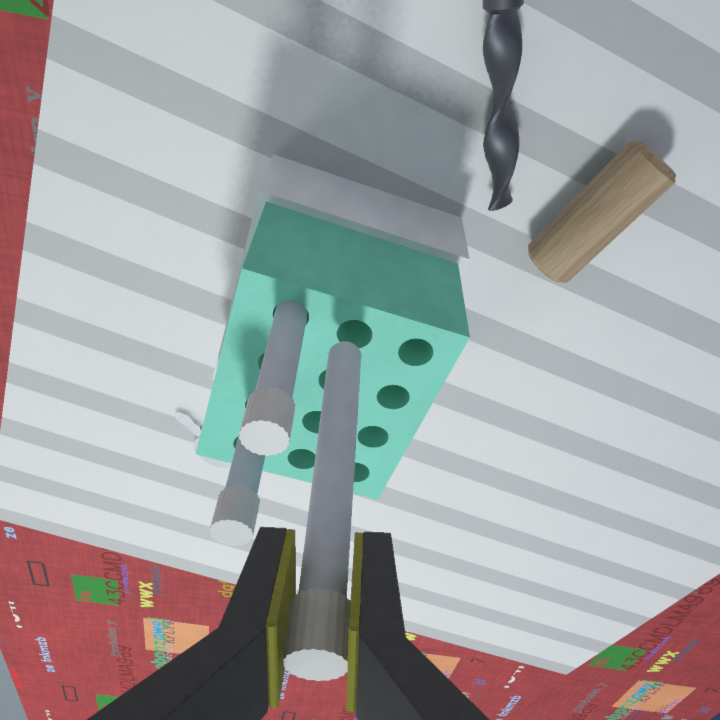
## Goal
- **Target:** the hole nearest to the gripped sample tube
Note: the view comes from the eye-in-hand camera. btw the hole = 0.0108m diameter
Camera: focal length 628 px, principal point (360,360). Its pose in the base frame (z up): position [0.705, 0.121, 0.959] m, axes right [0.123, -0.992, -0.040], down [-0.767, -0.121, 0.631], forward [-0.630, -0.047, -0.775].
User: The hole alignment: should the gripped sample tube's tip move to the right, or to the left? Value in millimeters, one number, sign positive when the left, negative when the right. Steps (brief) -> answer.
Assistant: Tip at (345,353), hole at (354,334)
Gap along the axis ≈ 9.6 mm
Pushed straight in, it lands at (346,333)
Its miss has a component of 7.6 px to the left
Scale that way ≈ 3.34 px/mm
Offset = 7.6 / 3.34 = 2.3 mm
Answer: -2.3

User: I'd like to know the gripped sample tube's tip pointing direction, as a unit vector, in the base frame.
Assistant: [0.00, 0.00, -1.00]

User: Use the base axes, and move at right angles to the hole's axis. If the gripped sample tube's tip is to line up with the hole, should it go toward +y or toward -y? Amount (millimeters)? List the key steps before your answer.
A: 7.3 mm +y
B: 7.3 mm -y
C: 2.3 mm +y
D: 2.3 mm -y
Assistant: Move to the right ≈ 2.3 mm, along [0.05, -1.00, 0.00]
Move further from the camera ≈ 0.2 mm, along [-1.00, -0.05, 0.00]
y: 2.3 × -1.0 + 0.2 × -0.05 = -2.3 mm
Answer: D

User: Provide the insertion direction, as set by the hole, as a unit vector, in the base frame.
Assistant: [0.00, 0.00, -1.00]

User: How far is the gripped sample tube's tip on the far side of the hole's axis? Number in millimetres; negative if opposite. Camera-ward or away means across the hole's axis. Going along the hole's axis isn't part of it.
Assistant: -0.2

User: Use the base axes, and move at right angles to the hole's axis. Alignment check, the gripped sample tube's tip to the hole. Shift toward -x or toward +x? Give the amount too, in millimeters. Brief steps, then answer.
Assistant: Move to the right ≈ 2.3 mm, along [0.05, -1.00, 0.00]
Move further from the camera ≈ 0.2 mm, along [-1.00, -0.05, 0.00]
x: 2.3 × 0.05 + 0.2 × -1.0 = -0.1 mm
Answer: 0.1 mm -x

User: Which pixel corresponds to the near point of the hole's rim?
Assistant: (355,319)

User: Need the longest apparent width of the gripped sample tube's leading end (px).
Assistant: 30

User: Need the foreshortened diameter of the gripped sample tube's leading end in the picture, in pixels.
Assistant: 23

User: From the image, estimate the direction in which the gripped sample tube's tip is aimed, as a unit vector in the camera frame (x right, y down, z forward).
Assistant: [0.04, -0.63, 0.78]

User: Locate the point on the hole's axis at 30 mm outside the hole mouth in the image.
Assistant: (349,402)

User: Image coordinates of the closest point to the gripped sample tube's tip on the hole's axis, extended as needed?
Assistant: (352,354)
